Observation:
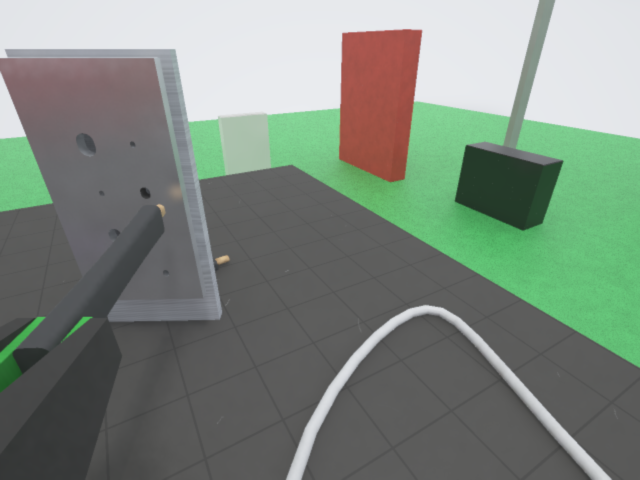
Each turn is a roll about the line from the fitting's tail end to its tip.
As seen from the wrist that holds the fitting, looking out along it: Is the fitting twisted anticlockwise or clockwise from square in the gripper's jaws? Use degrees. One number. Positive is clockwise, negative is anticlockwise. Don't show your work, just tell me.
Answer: 2
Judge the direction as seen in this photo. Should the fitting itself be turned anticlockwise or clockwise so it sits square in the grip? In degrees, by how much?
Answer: 2° anticlockwise
